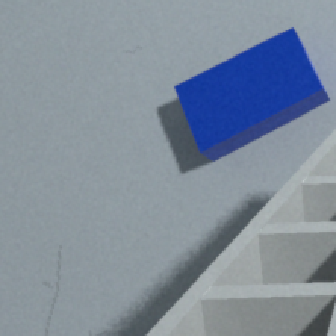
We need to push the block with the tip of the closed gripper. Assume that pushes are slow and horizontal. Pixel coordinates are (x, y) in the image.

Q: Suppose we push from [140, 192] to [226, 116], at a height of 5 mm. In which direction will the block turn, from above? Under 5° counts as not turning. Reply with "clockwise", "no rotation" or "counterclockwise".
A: no rotation
